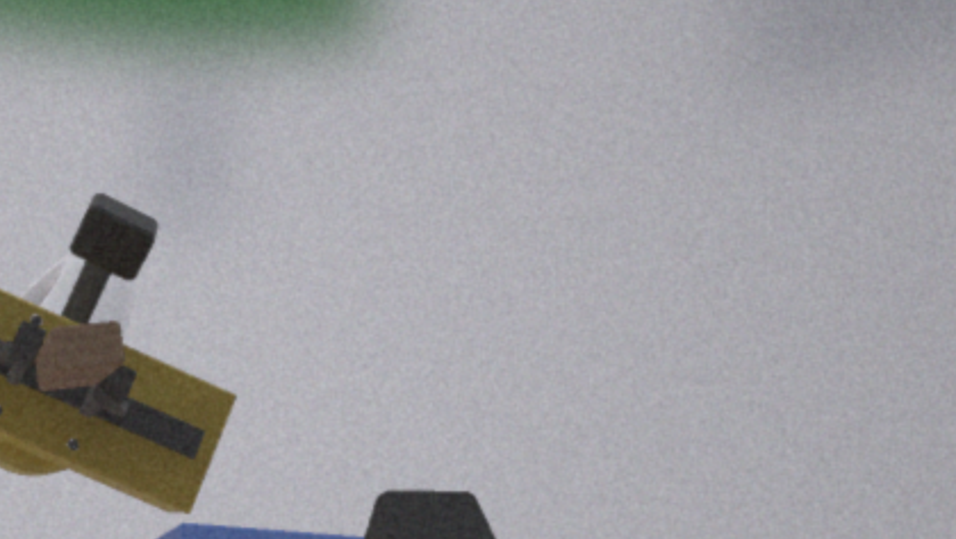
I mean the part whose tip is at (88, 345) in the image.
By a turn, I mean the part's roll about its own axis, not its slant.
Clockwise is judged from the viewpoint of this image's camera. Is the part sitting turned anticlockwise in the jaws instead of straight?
yes
